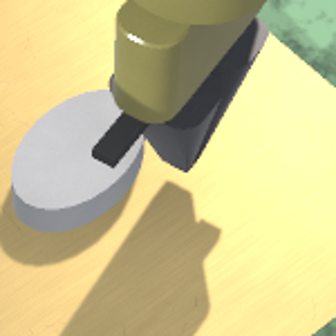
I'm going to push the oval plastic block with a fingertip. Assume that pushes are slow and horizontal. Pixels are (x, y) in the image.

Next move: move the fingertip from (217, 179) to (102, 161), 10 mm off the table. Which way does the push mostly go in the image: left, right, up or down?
left

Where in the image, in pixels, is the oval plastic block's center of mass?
(78, 159)

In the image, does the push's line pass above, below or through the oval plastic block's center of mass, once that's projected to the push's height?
Through it

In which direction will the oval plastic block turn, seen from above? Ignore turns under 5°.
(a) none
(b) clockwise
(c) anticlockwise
a
